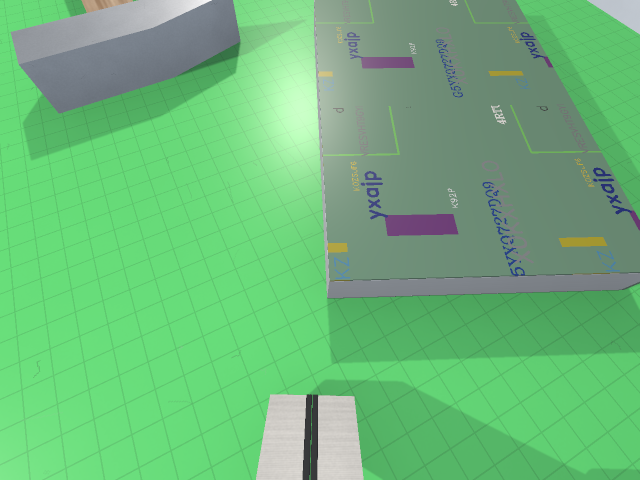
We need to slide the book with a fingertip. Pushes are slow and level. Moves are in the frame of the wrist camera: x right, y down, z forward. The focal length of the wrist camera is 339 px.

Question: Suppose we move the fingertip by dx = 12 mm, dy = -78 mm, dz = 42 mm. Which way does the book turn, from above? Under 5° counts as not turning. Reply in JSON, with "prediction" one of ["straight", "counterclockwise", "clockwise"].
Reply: {"prediction": "clockwise"}
